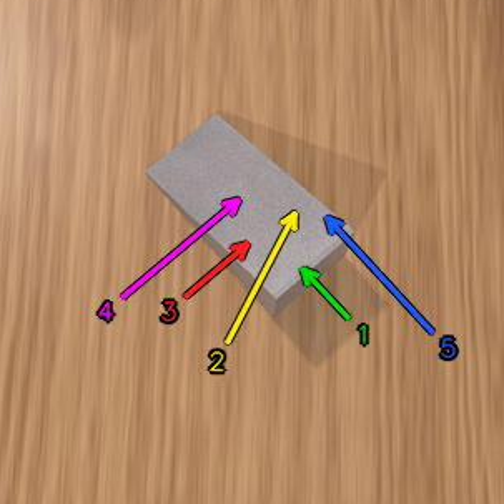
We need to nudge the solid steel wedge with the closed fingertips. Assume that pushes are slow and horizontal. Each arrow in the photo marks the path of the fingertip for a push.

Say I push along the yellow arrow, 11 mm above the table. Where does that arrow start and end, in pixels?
From (227, 341) to (294, 213)

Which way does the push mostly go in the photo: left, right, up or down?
up

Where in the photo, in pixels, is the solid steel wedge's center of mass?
(263, 226)

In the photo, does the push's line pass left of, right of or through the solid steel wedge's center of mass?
Right of it

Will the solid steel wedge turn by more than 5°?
Yes
